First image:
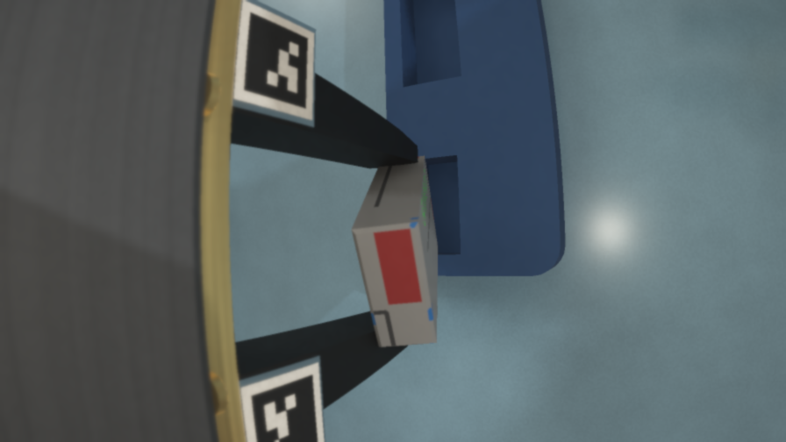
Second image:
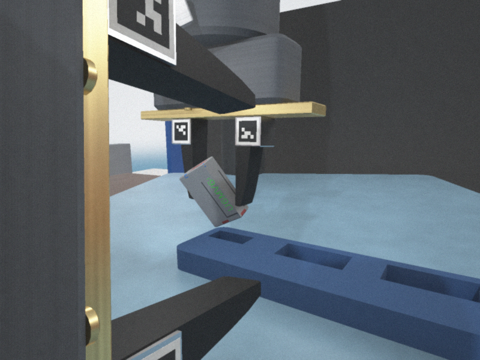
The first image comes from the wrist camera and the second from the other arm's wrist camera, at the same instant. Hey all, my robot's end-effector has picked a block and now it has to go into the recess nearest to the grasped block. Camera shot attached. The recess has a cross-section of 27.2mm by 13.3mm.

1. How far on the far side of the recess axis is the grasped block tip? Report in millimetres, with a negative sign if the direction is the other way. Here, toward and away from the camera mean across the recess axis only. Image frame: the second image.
2
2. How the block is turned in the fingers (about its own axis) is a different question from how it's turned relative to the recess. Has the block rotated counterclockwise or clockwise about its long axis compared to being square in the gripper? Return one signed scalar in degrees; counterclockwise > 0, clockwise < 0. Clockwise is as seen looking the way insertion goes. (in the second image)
5
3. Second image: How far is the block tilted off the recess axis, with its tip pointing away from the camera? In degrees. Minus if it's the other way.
1
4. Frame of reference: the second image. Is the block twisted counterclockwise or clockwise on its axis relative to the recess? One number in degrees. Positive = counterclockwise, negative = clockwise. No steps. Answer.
0
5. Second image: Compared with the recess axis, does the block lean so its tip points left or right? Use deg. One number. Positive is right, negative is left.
34
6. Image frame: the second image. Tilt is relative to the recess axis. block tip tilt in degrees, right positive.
34
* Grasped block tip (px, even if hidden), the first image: [410, 204]
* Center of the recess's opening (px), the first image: [436, 205]
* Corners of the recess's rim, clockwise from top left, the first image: [413, 159], [457, 154], [460, 254], [416, 254]
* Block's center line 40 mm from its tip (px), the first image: [396, 291]
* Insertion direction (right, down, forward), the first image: [0.48, 0.02, 0.87]
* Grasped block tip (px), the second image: [232, 218]
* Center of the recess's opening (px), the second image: [230, 236]
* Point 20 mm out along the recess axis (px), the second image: [230, 206]
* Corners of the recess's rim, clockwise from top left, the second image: [207, 236], [220, 230], [253, 237], [242, 244]
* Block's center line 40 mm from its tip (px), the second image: [195, 168]
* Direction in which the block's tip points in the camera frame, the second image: [0.57, 0.80, 0.17]
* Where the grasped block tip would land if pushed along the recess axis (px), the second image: [232, 235]
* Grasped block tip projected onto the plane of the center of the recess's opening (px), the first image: [429, 206]
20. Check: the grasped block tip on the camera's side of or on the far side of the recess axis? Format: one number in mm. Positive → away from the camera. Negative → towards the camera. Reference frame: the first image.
2
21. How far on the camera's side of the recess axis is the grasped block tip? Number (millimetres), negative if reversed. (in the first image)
-2
